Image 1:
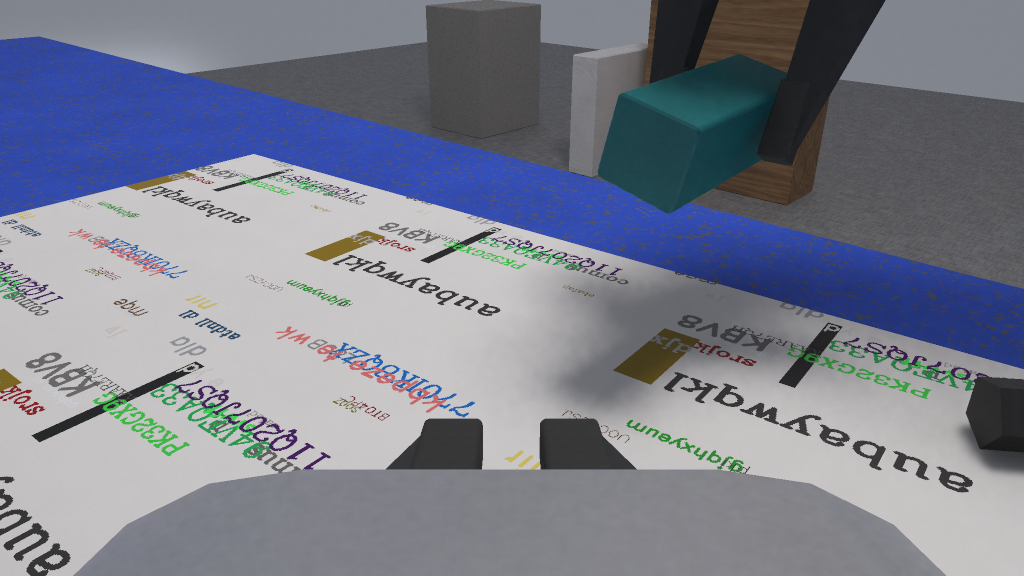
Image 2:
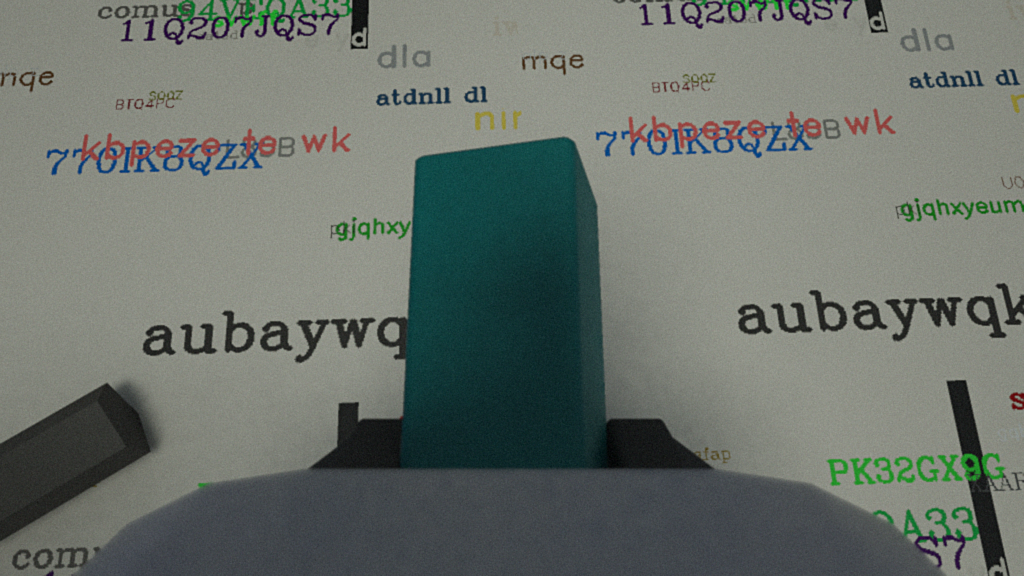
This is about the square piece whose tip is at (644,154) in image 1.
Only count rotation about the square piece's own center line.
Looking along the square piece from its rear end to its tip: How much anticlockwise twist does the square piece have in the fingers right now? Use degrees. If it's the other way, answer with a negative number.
15
